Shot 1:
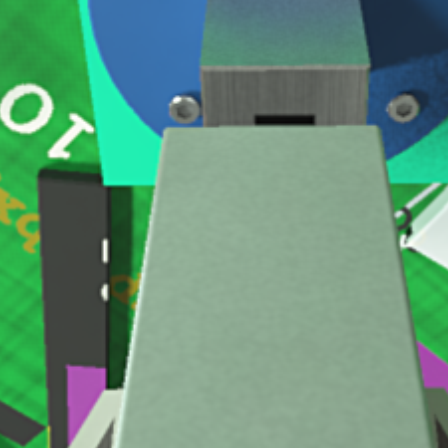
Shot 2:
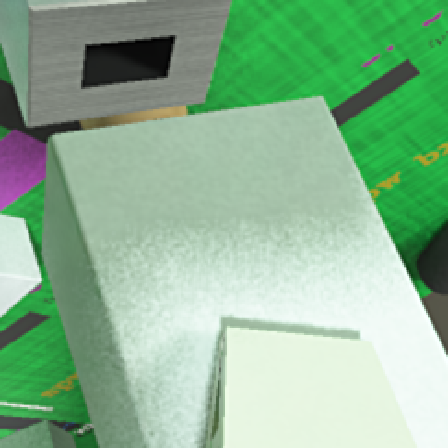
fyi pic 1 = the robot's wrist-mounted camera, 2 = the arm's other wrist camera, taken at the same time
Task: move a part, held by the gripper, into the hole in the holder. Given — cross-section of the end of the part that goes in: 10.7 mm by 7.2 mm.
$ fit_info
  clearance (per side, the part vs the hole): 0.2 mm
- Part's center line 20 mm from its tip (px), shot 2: [215, 278]
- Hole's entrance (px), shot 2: [128, 62]
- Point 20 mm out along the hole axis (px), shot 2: [179, 199]
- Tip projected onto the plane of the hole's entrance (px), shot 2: [129, 52]
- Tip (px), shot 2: [157, 127]
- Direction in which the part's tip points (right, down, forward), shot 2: [-0.34, -0.85, 0.40]
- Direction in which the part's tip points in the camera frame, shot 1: [0.00, -0.64, 0.77]
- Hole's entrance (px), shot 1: [284, 153]
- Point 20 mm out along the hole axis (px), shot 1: [287, 249]
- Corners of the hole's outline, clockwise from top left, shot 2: [84, 44], [176, 34], [167, 77], [80, 88]
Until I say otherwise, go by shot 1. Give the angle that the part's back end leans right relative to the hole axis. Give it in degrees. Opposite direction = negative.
0
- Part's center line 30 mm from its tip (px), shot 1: [274, 386]
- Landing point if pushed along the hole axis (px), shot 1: [272, 153]
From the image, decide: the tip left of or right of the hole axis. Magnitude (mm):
Left, 2 mm
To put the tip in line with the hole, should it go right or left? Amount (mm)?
Right, 2 mm
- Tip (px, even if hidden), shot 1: [272, 204]
